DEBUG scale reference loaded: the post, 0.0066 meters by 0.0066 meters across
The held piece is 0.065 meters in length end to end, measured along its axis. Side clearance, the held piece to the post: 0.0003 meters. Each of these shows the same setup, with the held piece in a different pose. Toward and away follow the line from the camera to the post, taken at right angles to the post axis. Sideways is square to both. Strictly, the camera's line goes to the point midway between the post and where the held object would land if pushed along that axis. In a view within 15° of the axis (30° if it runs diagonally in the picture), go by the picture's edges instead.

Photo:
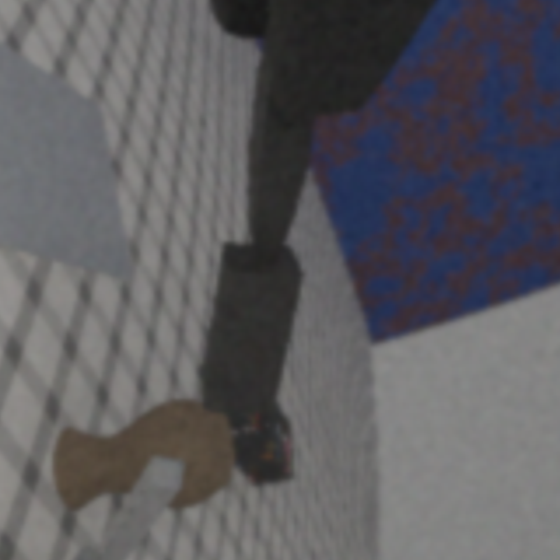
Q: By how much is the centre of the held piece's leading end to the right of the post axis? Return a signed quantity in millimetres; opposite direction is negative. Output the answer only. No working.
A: 3

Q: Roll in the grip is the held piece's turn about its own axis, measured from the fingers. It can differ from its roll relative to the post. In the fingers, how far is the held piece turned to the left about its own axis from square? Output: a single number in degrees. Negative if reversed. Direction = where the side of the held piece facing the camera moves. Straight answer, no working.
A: 24

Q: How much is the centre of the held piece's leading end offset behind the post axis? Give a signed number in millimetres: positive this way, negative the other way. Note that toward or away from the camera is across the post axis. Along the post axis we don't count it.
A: -2

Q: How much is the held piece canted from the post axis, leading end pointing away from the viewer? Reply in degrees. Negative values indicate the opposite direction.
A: -17

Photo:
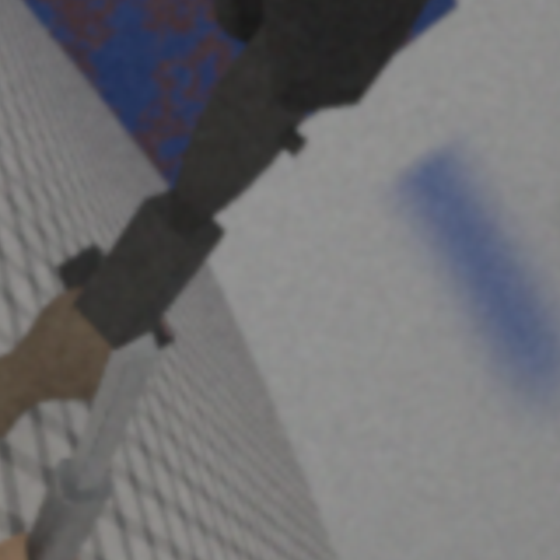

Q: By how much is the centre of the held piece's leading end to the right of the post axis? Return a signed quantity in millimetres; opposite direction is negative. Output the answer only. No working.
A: -6

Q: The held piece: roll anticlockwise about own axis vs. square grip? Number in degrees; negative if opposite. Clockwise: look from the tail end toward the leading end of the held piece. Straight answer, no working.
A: 27

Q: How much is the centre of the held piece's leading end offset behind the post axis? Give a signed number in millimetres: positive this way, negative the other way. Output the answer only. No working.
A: -4

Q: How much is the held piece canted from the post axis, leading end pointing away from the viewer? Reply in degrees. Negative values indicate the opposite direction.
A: -13

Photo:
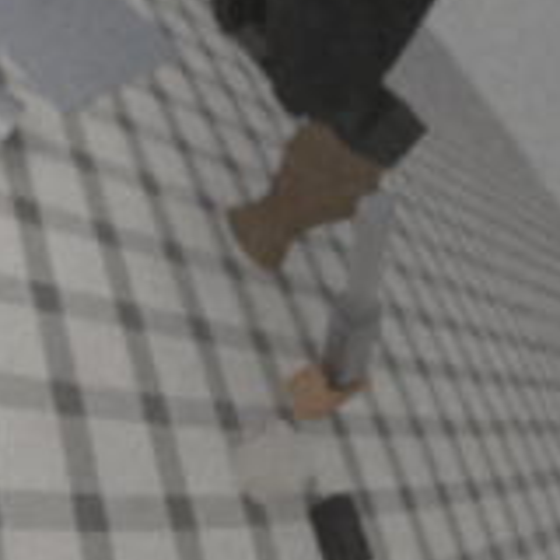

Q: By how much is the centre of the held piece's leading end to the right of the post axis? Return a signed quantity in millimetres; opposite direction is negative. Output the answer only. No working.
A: 1

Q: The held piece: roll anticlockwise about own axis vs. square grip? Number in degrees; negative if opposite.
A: 1

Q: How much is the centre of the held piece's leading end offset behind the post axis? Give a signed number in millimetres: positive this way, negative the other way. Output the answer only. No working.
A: 3

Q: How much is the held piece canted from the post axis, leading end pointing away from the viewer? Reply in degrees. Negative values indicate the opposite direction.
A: 27

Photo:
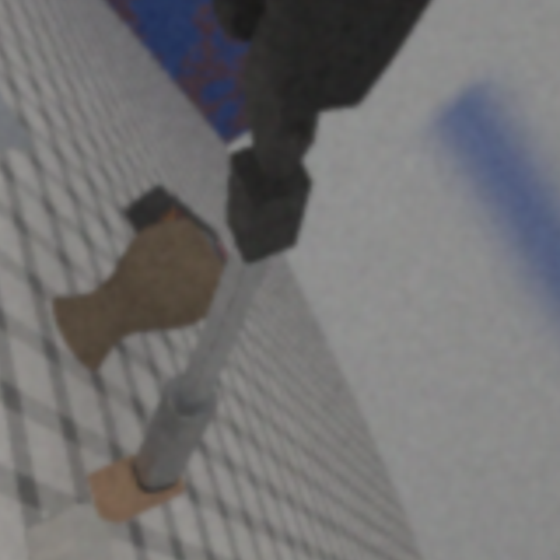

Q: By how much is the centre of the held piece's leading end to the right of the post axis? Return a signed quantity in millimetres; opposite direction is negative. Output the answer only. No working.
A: 0

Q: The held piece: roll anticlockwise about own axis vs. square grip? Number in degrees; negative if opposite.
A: -2

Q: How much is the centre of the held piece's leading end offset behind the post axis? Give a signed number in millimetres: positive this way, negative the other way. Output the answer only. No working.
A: 0

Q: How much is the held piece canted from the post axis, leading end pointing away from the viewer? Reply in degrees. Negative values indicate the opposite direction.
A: 17

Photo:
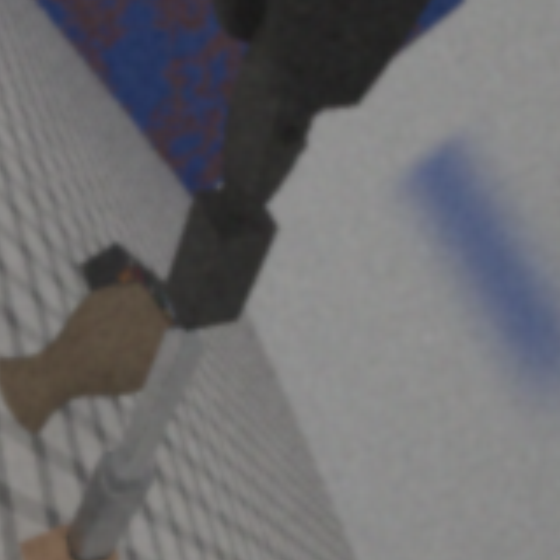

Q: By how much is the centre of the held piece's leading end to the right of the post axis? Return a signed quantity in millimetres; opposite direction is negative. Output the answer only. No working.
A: 0

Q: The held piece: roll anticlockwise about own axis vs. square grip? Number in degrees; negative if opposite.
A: 0

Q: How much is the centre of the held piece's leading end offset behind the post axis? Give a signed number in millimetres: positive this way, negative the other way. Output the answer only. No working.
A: 0

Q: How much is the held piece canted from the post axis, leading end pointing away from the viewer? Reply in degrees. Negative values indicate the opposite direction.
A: 0

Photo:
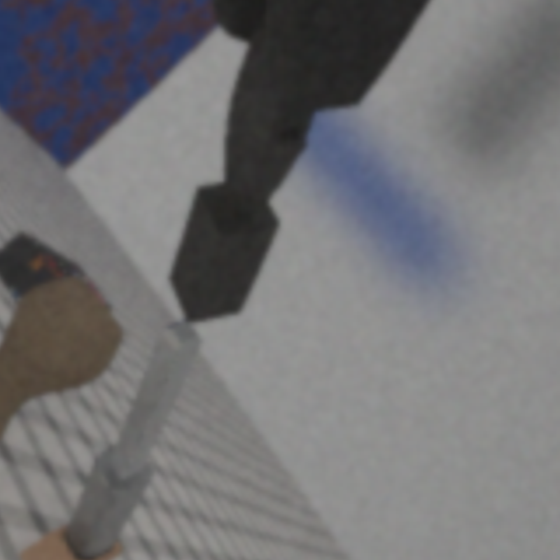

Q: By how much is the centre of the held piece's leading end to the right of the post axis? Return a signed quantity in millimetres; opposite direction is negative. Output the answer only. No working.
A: 1

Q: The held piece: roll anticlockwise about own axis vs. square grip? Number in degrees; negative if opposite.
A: 0

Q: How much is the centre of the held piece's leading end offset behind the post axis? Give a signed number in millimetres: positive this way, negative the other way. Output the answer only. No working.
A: 1

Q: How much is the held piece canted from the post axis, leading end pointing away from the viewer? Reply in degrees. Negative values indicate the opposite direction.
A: 2

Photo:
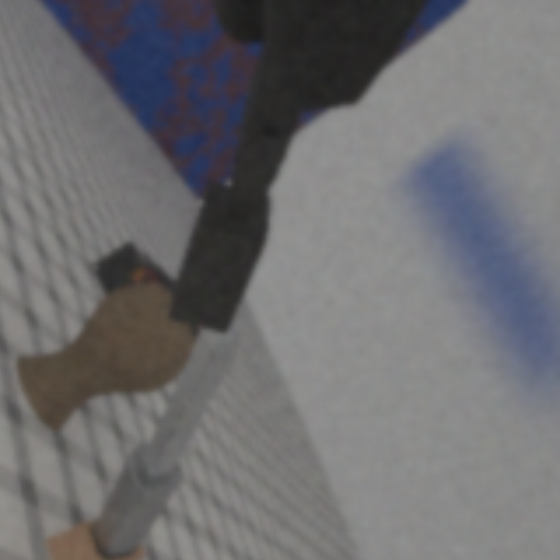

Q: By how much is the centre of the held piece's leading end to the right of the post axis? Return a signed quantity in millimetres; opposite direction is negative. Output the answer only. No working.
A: -6

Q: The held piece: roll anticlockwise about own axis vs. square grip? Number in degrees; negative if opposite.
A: -31

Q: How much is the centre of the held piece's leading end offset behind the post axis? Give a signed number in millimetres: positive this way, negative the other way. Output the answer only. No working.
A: -6

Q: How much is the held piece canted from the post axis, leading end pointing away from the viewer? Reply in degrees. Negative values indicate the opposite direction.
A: 0

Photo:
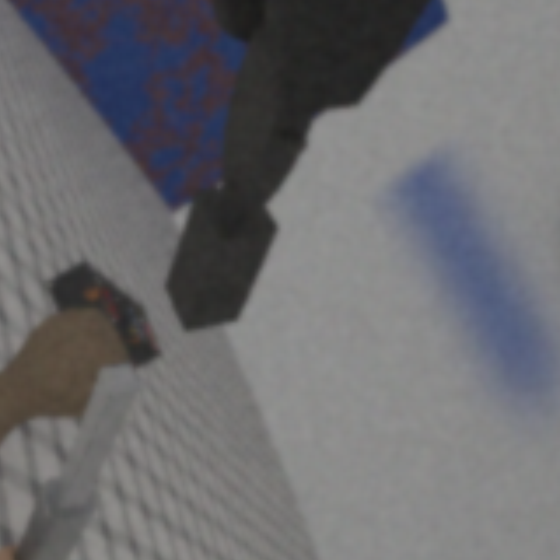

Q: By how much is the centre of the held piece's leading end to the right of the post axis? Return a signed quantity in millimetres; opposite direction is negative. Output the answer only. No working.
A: 9

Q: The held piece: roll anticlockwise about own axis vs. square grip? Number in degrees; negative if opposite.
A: 0

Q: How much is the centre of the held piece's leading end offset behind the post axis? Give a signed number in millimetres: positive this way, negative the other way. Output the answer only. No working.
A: 7

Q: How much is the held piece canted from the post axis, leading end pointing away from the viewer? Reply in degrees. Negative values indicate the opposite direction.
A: 1
